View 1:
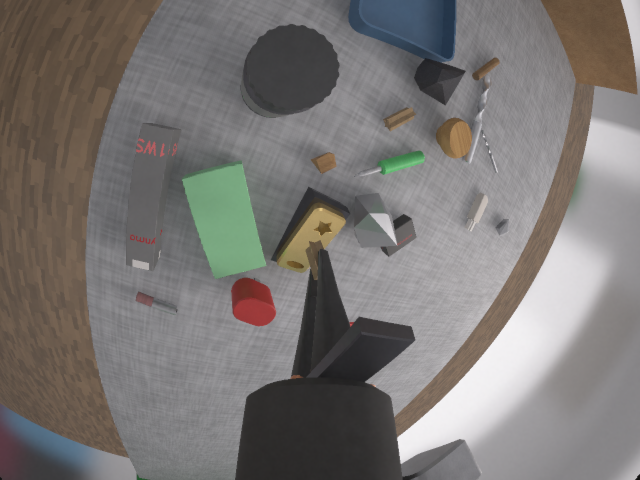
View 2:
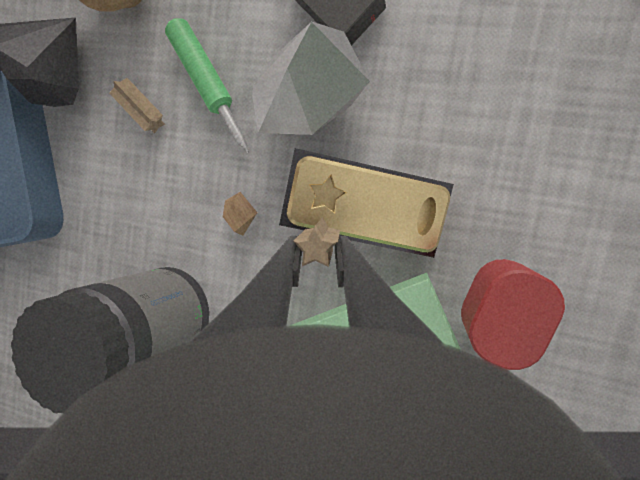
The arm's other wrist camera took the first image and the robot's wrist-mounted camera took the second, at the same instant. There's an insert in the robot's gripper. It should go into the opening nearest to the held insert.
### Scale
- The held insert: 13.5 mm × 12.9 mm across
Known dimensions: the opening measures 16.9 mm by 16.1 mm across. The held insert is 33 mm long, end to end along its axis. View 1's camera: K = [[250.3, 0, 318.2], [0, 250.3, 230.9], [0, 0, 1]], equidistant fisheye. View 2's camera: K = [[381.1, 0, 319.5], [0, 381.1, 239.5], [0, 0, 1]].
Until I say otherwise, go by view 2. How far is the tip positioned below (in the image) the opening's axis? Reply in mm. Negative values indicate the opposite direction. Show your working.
Tip at (322, 235), opening at (326, 194)
Gap along the axis ≈ 29.3 mm
Pushed straight in, it lands at (319, 226)
Its miss has a component of 31.8 px toward the bottom of the picture
Scale that way ≈ 2.17 px/mm
Offset = 31.8 / 2.17 = 14.7 mm
Final answer: 14.7
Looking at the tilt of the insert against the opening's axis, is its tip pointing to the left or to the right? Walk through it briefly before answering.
Tip at (322, 235)
30 mm back along its center line: (316, 247)
If it were straight, that would be at (327, 248)
The difference has a component of 11.3 px to the left
At about 3.22 px/mm, that's 11.3 / 3.22 = 3.5 mm
Its back end leans asin(3.5 / 30) = 7° that way, so its tip points to the right
Final answer: Right
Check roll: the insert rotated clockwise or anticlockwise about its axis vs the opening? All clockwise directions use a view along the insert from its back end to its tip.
Anticlockwise
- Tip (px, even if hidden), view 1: (314, 246)
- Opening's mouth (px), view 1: (323, 228)
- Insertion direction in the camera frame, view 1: [-0.17, -0.63, 0.76]
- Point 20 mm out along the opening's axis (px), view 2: (329, 196)
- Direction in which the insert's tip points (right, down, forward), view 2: [0.07, -0.14, 0.99]
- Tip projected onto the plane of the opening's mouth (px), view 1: (308, 222)
